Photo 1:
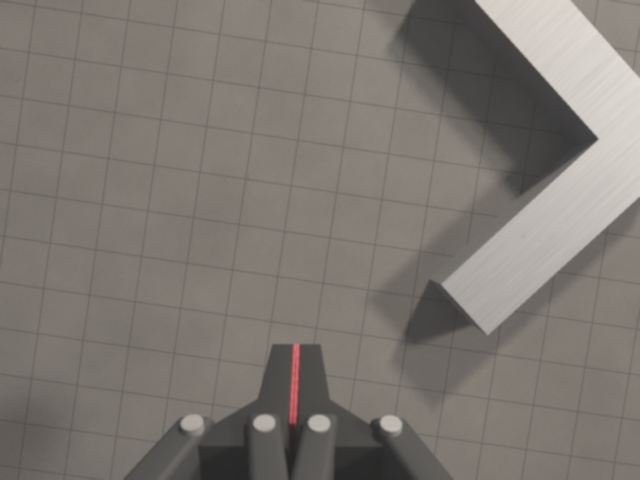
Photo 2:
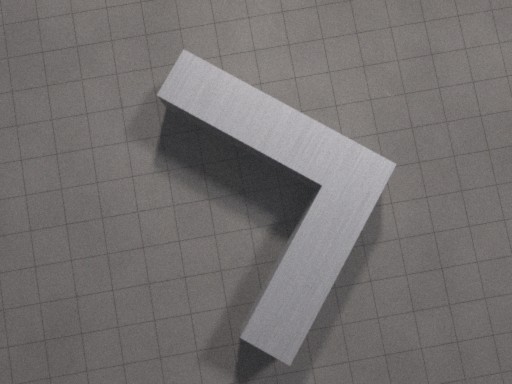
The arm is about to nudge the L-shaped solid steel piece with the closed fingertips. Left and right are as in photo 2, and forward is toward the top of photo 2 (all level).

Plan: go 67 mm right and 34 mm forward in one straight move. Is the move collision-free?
Yes.
